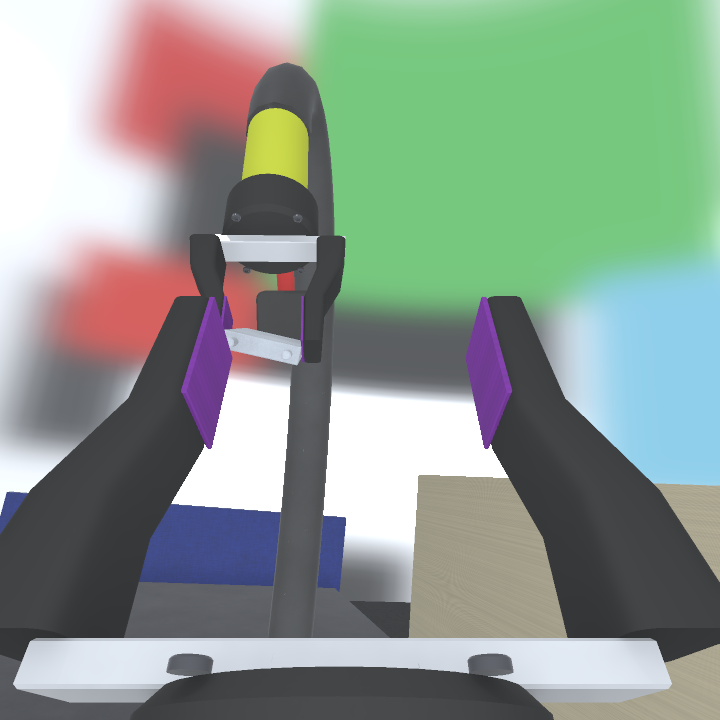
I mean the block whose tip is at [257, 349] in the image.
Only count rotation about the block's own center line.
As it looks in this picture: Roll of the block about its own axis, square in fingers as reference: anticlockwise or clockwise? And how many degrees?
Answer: clockwise, 13°
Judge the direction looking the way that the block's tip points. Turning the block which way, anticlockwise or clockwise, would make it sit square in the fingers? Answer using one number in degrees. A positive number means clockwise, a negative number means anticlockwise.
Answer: 13
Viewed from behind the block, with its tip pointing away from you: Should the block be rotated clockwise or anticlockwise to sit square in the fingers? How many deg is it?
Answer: clockwise, 13°
